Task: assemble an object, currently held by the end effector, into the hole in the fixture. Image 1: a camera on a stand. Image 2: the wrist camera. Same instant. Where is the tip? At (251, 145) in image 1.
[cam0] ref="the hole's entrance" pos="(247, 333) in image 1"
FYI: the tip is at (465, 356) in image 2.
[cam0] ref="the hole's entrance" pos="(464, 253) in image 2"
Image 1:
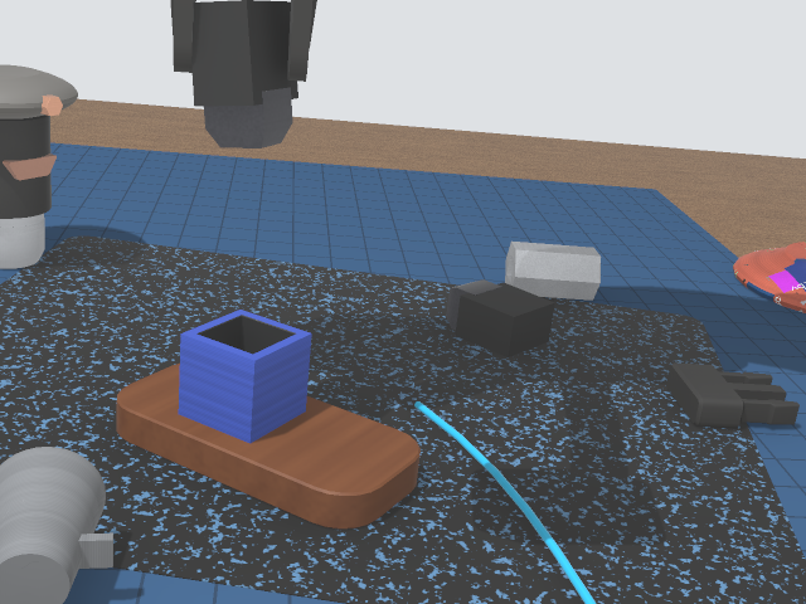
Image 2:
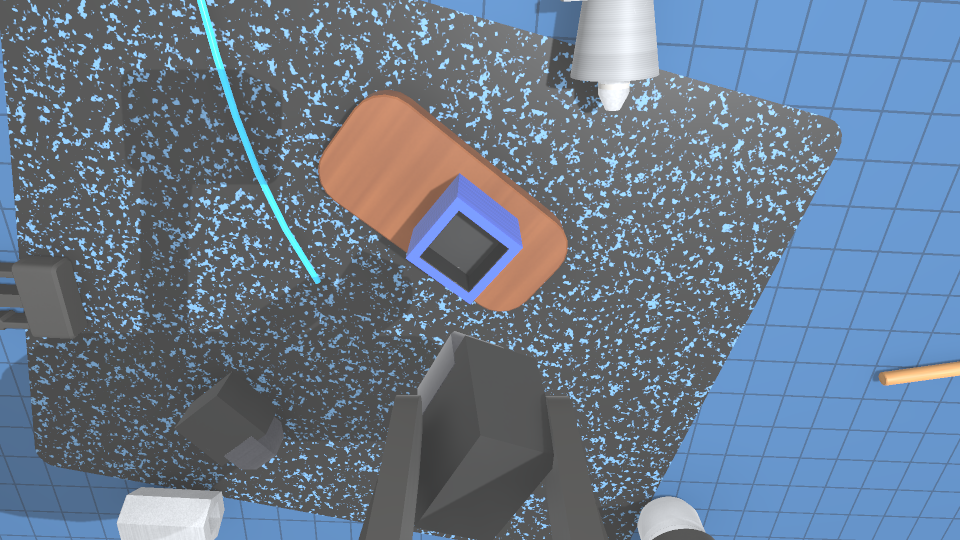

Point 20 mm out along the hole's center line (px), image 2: (462, 283)
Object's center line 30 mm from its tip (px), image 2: (482, 469)

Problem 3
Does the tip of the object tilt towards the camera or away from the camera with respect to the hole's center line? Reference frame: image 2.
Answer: Towards

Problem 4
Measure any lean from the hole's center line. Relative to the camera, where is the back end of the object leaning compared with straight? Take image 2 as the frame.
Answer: Away from the camera
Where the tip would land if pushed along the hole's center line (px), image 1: (241, 329)

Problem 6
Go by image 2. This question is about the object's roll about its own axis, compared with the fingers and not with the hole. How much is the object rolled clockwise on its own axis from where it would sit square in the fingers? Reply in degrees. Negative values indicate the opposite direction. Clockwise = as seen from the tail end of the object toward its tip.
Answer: 27
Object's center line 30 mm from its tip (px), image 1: (242, 22)

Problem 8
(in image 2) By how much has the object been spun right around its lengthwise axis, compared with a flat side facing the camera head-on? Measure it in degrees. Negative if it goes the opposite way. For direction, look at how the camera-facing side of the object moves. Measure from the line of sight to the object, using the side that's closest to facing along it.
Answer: 33
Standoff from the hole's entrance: 50.5 mm

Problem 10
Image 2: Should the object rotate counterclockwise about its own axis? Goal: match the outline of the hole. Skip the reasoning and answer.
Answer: No

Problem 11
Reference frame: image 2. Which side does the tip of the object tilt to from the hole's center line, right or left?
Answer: Left
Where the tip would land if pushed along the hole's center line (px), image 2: (468, 260)

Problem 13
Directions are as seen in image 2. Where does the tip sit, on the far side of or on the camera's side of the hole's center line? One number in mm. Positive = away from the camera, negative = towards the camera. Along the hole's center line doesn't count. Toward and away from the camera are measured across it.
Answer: 2.3

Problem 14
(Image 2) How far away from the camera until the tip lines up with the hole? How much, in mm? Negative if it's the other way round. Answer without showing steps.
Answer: -2.3
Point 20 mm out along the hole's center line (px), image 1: (251, 263)

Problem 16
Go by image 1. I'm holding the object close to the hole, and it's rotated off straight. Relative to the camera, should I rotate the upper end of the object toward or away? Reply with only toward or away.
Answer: toward

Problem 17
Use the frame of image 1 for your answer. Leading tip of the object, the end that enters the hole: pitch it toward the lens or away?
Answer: Away
